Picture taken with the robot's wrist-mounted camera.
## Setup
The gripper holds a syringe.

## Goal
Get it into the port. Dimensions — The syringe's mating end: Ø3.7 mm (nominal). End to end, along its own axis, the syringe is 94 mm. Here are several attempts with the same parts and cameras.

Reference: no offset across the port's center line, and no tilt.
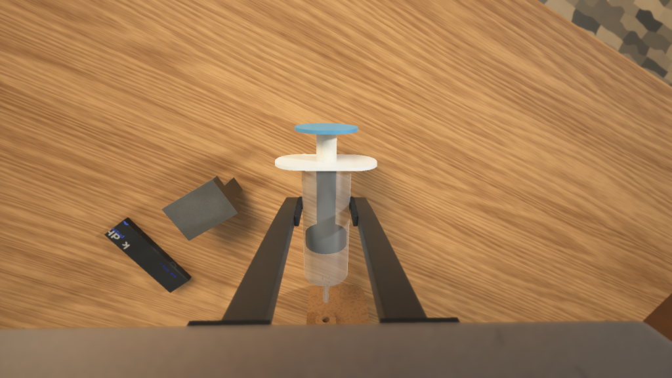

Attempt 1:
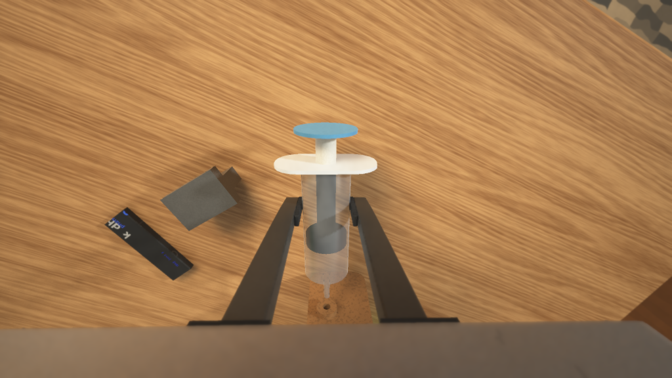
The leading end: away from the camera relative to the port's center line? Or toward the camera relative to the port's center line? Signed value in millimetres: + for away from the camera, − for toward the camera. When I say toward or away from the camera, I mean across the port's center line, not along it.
0

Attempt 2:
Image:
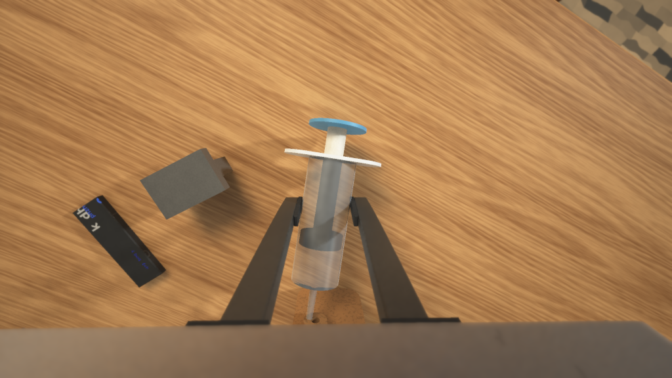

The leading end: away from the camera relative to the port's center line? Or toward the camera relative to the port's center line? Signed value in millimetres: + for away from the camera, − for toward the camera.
0
